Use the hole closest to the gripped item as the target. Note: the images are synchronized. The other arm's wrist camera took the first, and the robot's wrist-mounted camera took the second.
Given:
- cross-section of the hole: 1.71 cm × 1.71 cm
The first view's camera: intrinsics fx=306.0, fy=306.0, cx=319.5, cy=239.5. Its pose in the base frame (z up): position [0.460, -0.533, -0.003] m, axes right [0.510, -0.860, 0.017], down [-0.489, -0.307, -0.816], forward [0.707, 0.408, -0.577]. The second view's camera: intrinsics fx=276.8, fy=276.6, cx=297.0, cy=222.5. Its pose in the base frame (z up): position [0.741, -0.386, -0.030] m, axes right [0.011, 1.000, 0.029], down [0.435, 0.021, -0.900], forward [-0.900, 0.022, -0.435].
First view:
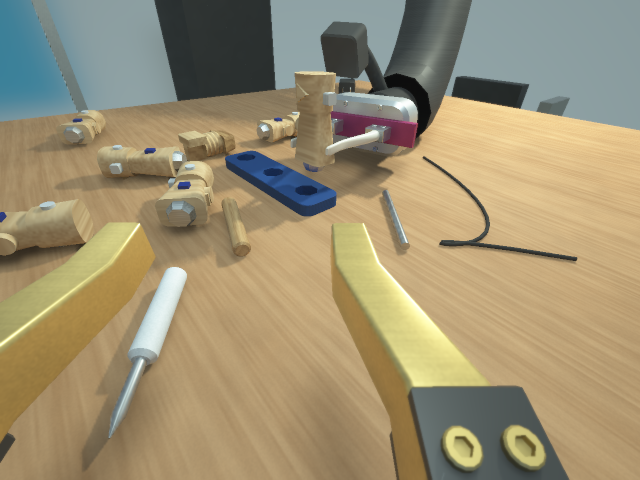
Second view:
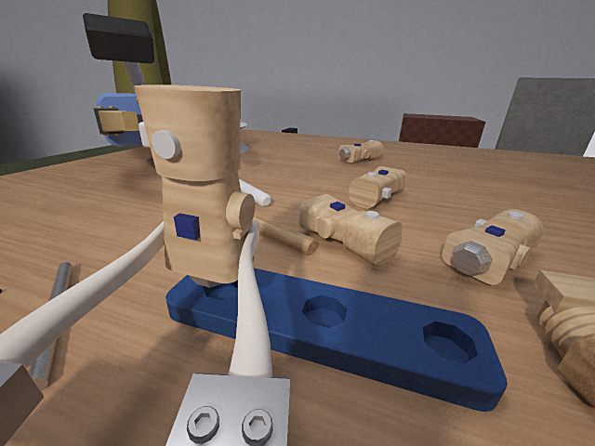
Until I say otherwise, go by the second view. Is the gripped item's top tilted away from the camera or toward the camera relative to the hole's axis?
toward

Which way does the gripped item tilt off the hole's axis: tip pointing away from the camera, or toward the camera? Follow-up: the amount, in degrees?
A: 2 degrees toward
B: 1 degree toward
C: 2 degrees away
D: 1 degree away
C

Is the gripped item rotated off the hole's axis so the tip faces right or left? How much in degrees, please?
0 degrees

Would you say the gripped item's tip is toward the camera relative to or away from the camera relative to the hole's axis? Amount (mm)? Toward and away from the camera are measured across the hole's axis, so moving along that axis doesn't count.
10.3 mm toward

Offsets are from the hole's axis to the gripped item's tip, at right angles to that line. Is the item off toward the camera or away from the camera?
toward the camera

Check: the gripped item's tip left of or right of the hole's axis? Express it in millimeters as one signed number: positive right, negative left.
-4.0

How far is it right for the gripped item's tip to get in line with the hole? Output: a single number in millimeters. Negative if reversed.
4.0
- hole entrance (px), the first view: (306, 190)
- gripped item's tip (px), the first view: (314, 168)
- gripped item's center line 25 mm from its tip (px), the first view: (314, 135)
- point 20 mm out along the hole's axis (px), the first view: (305, 165)
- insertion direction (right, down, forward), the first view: [-0.02, 0.82, 0.58]
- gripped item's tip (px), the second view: (212, 275)
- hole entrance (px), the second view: (224, 285)
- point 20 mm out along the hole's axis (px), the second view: (220, 247)
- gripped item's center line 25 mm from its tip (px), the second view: (206, 218)
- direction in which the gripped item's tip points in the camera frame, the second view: [-0.05, 0.88, 0.47]
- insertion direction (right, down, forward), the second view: [-0.03, 0.90, 0.44]
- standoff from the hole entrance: 13.8 mm
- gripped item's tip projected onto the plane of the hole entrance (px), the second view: (216, 303)
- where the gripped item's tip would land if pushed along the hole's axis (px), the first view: (314, 185)

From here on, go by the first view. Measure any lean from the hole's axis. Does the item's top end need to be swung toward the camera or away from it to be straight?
The top end needs to be swung toward the camera.
